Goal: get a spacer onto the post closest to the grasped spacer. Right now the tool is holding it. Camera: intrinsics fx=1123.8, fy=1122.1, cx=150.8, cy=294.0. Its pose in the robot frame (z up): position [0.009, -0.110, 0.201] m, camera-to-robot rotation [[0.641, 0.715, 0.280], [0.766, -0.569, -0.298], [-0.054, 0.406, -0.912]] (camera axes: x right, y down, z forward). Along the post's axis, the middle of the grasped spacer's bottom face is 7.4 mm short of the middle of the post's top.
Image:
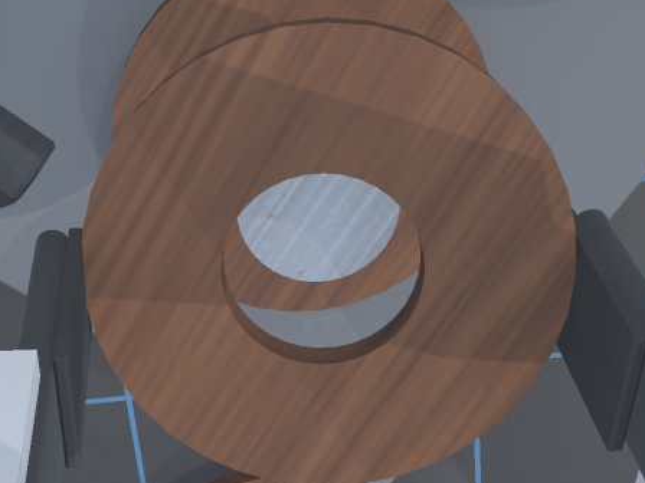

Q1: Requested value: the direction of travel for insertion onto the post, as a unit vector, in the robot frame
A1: [0.00, 0.00, -1.00]
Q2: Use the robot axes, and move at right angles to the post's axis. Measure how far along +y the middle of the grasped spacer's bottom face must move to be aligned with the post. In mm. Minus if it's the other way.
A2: 2.6
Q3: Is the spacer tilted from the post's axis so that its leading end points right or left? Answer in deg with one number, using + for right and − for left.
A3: 3
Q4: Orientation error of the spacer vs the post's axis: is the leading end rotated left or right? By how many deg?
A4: right, 3°
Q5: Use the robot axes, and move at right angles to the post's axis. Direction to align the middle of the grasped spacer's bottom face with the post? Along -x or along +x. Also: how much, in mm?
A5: -x, 3.2 mm
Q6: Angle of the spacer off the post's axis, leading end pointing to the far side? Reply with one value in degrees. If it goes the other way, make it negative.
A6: 5
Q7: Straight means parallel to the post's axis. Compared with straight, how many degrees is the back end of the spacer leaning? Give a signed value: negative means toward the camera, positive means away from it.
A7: -5°
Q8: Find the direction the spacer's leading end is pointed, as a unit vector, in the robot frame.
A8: [0.09, 0.02, -1.00]
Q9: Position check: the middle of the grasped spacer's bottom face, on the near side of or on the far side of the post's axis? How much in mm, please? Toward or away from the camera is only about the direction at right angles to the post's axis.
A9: far side, 4.0 mm
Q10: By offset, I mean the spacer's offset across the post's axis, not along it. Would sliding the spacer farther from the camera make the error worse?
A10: Yes
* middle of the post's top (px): [317, 207]
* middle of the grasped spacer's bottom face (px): [320, 258]
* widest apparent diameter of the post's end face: 164 px
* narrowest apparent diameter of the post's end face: 151 px
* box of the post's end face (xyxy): [237, 129, 399, 281]
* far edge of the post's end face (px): [334, 279]
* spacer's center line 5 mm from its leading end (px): [321, 271]
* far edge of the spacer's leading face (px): [367, 462]
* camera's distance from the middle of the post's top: 14.8 cm
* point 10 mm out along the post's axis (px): [324, 234]
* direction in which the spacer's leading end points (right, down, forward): [0.13, -0.35, 0.93]
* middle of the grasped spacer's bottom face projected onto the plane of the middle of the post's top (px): [316, 237]
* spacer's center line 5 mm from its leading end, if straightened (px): [324, 273]
